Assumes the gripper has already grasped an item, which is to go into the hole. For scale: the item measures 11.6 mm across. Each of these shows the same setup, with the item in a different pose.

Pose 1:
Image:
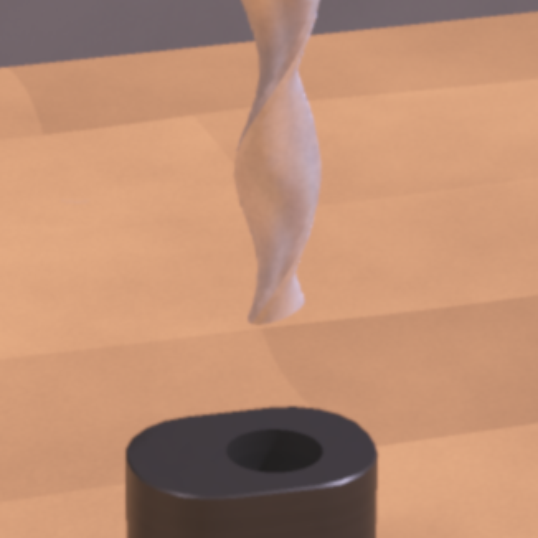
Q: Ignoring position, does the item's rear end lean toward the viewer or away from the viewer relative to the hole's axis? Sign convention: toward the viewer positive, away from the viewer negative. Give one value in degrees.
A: 0.0
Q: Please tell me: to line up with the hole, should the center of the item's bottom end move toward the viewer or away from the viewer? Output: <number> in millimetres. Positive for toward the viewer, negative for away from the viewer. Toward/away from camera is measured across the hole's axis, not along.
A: 0.0
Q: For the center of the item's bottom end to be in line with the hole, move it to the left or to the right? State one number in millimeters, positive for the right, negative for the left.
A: 0.0
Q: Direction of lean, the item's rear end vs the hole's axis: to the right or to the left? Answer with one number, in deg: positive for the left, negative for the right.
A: 0.0
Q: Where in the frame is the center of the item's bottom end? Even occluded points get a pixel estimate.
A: (275, 309)
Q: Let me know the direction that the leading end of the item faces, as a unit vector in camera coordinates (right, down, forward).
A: [0.00, 0.90, 0.44]
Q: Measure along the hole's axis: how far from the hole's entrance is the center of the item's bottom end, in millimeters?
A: 21.4 mm

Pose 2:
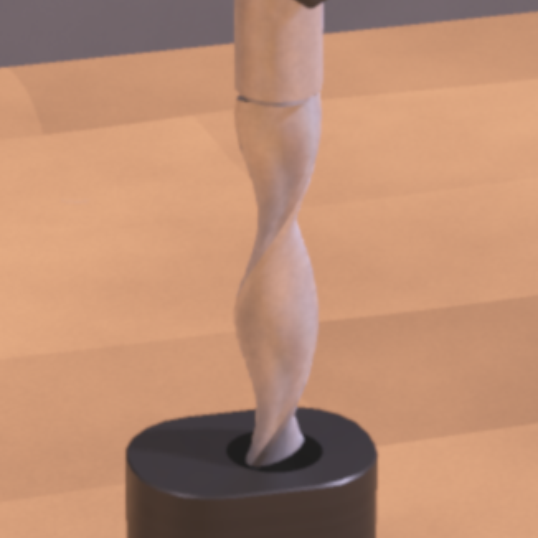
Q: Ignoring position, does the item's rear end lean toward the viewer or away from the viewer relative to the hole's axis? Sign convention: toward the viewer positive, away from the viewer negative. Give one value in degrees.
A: 0.0
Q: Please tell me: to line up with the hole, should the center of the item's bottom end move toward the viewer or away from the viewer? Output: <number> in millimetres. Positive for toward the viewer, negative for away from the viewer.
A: 0.0
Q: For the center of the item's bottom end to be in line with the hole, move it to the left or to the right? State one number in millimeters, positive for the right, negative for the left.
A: 0.0
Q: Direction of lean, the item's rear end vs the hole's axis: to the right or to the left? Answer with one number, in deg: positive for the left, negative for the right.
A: 0.0
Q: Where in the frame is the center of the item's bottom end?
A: (274, 449)
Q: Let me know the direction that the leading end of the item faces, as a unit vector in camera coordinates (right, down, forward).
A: [0.00, 0.90, 0.44]
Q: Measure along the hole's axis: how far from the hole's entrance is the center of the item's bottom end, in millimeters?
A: 0.2 mm

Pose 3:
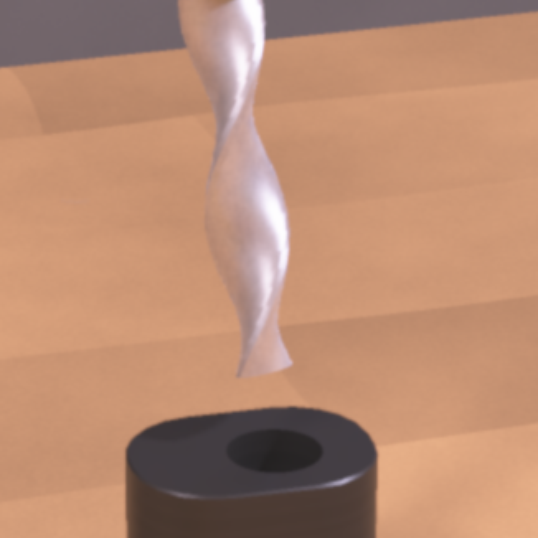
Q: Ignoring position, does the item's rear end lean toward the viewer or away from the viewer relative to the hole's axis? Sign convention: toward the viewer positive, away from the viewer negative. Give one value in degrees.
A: -17.1
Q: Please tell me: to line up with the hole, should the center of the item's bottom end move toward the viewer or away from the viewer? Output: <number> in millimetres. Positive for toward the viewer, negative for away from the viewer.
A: 6.0
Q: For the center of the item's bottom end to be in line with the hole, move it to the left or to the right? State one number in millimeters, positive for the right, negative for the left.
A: 1.5
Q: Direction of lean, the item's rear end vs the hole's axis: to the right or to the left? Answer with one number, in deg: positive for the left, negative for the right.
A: 7.2
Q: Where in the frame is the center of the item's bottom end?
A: (264, 370)
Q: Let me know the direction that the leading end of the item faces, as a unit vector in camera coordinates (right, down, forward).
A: [0.12, 0.98, 0.15]
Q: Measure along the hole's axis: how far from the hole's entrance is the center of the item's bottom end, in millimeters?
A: 9.5 mm

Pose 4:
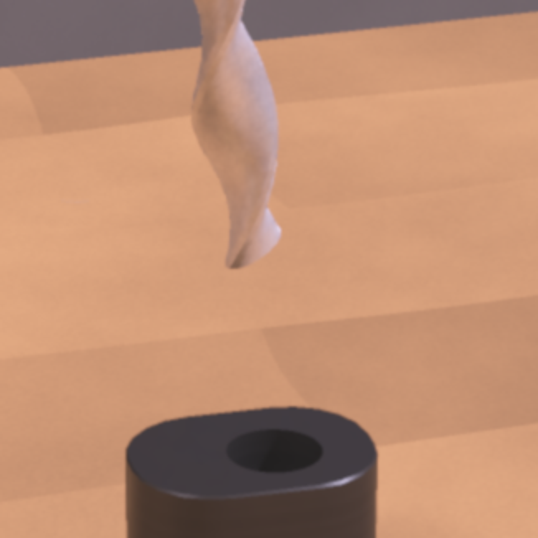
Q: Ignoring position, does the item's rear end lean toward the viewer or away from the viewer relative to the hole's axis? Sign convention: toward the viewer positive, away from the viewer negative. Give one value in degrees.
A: 8.8
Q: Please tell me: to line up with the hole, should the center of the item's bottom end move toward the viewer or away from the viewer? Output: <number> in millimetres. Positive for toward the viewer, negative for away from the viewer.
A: 10.1
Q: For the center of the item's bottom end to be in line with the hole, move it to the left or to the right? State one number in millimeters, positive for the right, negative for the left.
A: 3.2
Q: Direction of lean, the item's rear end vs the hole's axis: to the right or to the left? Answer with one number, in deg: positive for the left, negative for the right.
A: 7.3
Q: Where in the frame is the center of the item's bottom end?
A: (253, 248)
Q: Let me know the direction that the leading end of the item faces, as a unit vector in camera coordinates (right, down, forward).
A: [0.13, 0.82, 0.56]
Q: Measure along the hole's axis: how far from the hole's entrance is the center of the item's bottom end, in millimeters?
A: 26.2 mm

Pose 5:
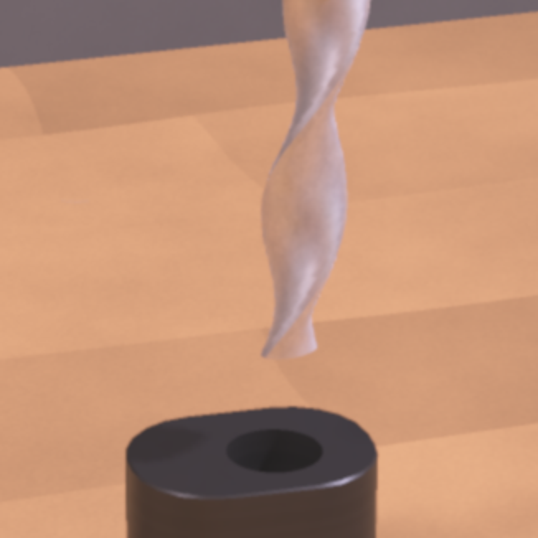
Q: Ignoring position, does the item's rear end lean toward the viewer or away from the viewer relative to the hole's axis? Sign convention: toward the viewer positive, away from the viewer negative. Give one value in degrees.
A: -8.3
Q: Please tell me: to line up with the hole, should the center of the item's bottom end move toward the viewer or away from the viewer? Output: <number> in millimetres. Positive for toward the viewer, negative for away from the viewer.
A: -1.2
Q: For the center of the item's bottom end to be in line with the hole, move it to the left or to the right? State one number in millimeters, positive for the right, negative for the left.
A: -1.8
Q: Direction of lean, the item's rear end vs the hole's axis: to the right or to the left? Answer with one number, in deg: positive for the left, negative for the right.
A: -5.2
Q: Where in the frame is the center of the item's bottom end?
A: (288, 350)
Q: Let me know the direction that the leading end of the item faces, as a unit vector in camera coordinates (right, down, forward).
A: [-0.10, 0.95, 0.30]
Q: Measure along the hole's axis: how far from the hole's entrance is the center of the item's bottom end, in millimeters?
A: 15.9 mm

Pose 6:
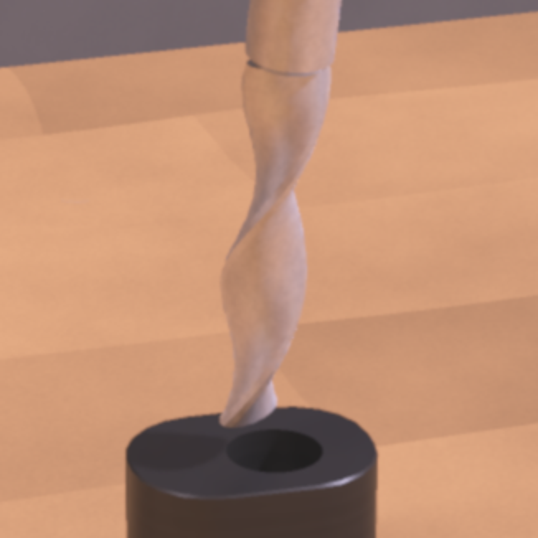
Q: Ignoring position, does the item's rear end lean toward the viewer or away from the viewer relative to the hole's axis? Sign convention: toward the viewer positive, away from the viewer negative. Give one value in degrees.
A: 3.8
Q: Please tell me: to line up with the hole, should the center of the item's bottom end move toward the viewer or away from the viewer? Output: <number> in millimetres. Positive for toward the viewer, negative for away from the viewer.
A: -1.7
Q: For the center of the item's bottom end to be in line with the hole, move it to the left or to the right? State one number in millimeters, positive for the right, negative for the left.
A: 3.6
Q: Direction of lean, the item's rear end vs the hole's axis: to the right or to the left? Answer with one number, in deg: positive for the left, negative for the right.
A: -5.4
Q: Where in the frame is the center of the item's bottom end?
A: (248, 410)
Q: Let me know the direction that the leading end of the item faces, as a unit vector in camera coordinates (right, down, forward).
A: [-0.09, 0.86, 0.50]
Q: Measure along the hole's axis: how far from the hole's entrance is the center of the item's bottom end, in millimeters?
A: 7.0 mm

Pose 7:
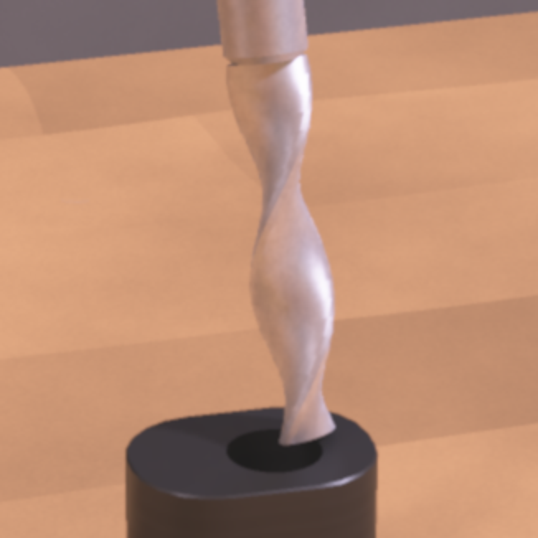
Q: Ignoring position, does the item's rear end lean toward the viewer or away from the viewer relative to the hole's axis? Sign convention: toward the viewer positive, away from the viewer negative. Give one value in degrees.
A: -14.0
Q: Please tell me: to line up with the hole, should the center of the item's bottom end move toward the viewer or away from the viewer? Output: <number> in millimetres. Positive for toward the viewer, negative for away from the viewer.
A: 2.8
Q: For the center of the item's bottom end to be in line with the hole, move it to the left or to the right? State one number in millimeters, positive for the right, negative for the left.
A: -4.5
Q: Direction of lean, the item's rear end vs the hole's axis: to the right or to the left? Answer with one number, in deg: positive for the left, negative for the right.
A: 6.8
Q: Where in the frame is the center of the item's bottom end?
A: (307, 434)
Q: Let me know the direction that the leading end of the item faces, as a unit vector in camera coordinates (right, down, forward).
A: [0.11, 0.97, 0.20]
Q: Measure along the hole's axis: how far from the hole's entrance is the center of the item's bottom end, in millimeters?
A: 1.1 mm
